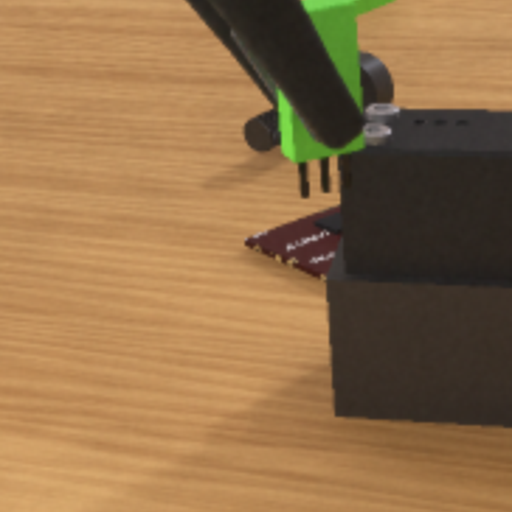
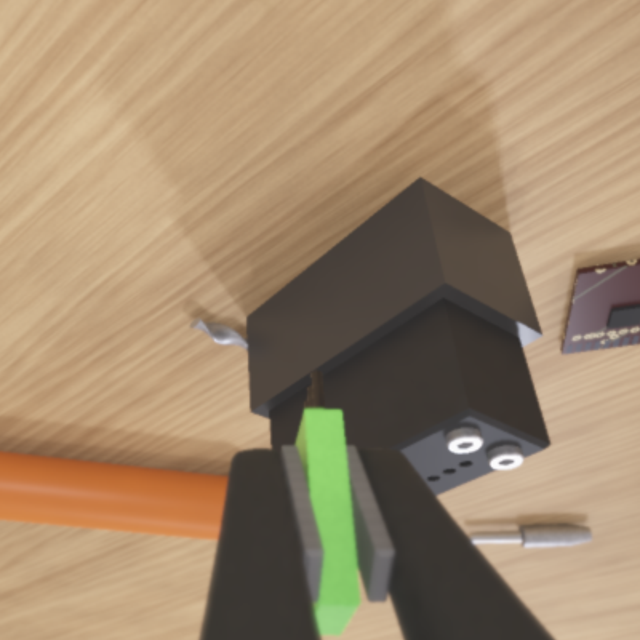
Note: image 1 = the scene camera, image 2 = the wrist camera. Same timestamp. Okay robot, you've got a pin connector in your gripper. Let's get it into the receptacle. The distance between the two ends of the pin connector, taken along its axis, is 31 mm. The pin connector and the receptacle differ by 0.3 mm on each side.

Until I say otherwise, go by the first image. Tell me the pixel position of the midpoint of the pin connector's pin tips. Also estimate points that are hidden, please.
(326, 191)

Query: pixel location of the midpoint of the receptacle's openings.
(440, 122)

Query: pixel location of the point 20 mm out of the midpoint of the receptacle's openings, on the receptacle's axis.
(434, 9)

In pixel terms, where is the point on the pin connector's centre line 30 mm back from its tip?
(313, 7)

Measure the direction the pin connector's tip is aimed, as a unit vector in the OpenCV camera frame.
[0.12, 0.96, 0.26]

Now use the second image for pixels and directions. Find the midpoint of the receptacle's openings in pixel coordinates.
(449, 471)

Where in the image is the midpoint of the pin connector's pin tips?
(312, 388)

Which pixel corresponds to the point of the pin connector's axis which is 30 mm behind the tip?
(330, 616)

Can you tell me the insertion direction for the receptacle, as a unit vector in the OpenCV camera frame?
[0.02, -0.82, 0.57]

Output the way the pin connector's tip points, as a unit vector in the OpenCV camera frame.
[0.04, -0.81, 0.58]

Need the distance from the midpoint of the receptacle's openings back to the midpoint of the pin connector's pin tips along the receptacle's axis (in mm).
4.8 mm

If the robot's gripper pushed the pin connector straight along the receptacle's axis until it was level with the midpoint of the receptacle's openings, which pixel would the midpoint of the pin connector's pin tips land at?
(309, 358)

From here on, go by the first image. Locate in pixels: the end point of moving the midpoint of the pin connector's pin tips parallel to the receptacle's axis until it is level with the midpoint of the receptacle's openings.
(328, 220)

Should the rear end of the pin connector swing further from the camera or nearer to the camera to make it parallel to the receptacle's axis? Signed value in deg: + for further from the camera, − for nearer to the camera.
2

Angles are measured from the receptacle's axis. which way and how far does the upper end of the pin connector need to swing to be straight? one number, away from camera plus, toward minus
+2°

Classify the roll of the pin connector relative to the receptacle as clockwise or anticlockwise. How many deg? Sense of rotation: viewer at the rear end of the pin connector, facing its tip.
Anticlockwise, 34°

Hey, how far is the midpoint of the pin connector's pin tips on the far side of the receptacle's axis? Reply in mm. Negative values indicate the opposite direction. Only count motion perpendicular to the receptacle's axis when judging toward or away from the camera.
-40.8

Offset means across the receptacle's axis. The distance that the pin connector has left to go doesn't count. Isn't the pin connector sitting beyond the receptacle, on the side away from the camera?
No

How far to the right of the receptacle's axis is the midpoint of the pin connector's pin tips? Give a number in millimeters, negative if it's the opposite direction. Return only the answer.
-18.4

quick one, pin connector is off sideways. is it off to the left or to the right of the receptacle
to the left

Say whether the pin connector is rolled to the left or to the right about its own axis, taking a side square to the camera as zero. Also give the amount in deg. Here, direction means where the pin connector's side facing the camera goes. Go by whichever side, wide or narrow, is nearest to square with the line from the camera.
Right, 24°

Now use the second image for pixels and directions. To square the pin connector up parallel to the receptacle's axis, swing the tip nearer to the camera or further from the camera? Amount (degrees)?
Nearer, 1°

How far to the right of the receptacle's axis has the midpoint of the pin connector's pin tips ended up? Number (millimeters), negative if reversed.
-17.7

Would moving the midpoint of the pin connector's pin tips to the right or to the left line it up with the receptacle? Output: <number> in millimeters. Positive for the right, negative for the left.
17.7
